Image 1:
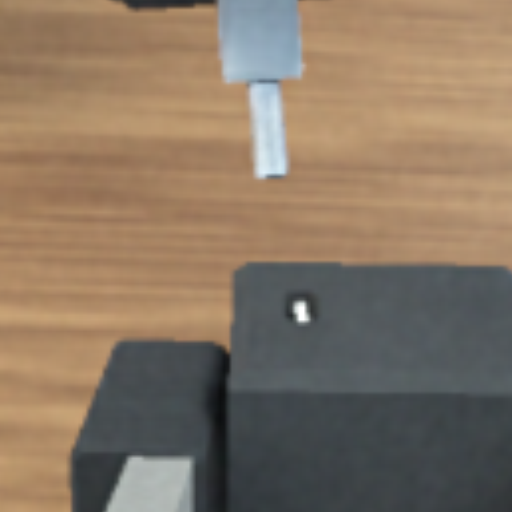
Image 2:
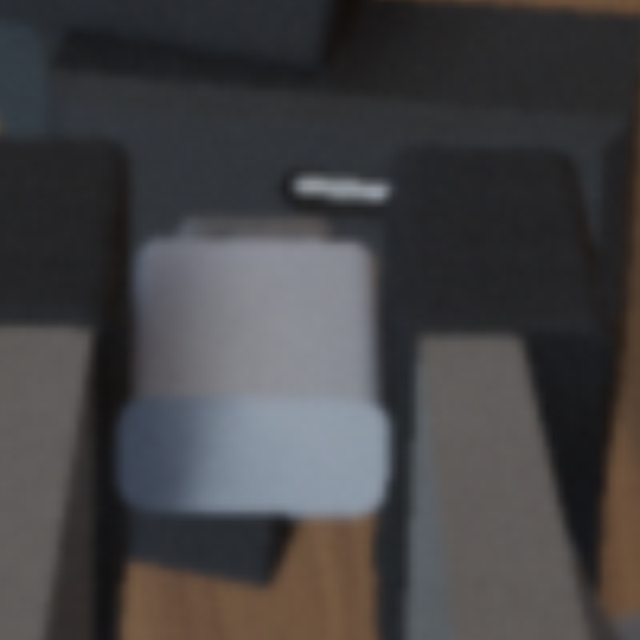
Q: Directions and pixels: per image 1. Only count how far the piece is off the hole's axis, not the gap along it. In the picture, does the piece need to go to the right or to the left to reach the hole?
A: It needs to go to the right.
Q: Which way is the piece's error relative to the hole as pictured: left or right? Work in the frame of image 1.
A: Left
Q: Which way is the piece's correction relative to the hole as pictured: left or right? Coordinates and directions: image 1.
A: Right
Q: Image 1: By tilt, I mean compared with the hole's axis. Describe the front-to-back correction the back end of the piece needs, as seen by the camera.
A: Leaning toward the camera
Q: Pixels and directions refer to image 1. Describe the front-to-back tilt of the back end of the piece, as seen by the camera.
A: Leaning away from the camera
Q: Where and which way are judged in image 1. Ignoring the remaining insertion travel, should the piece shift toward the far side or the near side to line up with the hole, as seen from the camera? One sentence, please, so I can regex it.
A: It should shift toward the far side.
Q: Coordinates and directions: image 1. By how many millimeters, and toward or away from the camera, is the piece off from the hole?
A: 3.7 mm toward the camera.
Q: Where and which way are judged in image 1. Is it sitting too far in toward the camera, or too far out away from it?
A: Too far in toward the camera
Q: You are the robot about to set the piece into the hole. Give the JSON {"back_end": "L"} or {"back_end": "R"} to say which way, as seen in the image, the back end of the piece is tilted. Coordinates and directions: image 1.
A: {"back_end": "L"}
